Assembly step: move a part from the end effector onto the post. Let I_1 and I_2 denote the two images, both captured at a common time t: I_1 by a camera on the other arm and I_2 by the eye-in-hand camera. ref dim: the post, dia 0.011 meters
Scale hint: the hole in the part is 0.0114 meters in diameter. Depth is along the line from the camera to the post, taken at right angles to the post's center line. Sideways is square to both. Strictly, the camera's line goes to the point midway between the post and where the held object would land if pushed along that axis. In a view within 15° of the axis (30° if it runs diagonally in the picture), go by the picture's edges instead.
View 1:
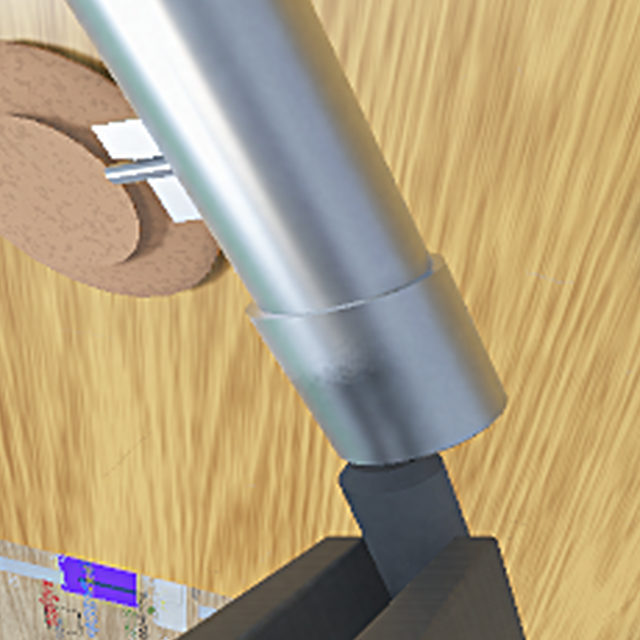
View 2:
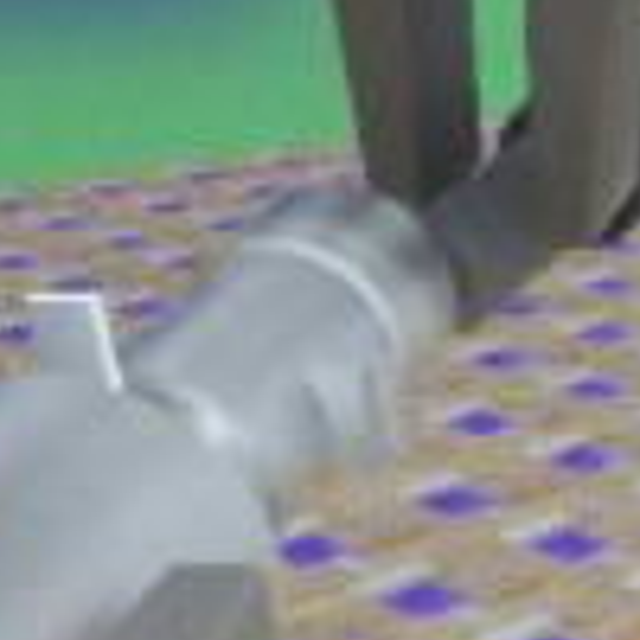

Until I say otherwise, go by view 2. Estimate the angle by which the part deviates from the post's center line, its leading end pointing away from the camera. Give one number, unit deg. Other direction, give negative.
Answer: 7
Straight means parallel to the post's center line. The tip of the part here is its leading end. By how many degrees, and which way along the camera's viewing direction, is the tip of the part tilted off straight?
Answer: 7° away from the camera
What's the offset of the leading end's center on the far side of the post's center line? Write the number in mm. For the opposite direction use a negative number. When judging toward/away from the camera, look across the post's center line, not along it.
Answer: 4
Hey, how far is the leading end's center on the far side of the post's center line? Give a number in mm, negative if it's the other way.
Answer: 4
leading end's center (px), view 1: (425, 423)
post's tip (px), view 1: (386, 456)
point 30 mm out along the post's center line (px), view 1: (264, 158)
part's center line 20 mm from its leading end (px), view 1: (322, 233)
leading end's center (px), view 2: (351, 288)
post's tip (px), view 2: (432, 281)
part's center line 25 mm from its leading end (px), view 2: (248, 393)
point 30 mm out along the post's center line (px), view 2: (267, 410)
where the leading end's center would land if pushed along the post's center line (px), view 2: (372, 273)
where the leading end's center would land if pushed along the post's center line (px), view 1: (437, 456)
